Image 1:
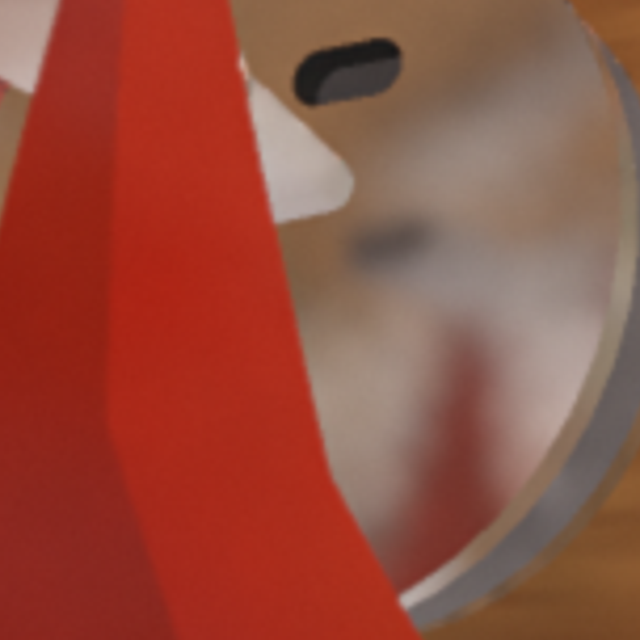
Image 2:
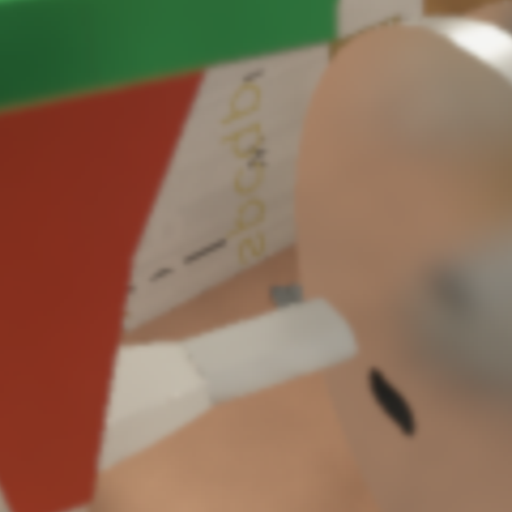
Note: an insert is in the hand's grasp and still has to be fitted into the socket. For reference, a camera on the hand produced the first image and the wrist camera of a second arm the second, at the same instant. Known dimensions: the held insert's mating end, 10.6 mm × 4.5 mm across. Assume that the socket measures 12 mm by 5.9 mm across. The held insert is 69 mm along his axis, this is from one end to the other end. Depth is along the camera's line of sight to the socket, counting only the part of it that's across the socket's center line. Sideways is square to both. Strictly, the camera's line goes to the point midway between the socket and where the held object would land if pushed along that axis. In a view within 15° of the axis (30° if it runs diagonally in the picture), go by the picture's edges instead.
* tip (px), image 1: (299, 194)
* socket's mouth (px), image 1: (346, 72)
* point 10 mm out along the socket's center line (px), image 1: (291, 30)
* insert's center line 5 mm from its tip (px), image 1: (272, 171)
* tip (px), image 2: (337, 326)
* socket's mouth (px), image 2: (391, 401)
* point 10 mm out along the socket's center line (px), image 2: (323, 426)
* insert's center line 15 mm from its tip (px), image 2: (220, 365)
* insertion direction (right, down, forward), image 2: [0.84, -0.32, 0.45]
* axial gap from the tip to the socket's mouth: 8.0 mm
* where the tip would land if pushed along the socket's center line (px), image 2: (394, 308)
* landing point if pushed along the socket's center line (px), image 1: (345, 220)

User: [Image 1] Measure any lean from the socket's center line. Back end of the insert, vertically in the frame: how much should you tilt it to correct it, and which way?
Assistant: 6°, down

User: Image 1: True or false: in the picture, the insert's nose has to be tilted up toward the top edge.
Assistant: True

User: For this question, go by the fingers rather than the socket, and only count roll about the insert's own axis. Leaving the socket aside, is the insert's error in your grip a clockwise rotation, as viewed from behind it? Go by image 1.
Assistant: No

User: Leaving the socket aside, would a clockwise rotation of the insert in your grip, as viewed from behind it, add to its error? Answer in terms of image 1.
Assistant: No

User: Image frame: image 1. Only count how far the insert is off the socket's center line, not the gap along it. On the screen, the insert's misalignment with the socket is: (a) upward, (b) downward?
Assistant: (b) downward

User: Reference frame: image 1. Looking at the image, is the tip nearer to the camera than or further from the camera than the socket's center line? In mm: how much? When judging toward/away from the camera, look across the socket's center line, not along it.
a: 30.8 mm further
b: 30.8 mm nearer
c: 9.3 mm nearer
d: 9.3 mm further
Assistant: c

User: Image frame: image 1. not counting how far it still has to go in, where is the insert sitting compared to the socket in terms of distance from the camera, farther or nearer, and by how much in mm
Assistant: nearer, 9.3 mm

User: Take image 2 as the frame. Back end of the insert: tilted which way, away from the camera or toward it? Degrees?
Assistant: Away from the camera, 6°
